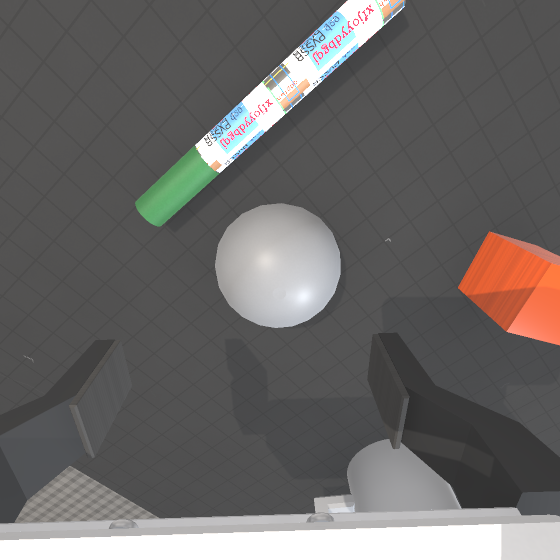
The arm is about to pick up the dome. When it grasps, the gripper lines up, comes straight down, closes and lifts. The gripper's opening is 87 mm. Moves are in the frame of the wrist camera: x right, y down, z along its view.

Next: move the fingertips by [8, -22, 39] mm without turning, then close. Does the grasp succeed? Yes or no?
No

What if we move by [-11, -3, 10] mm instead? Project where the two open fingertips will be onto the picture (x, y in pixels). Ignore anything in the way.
[111, 348] and [334, 343]
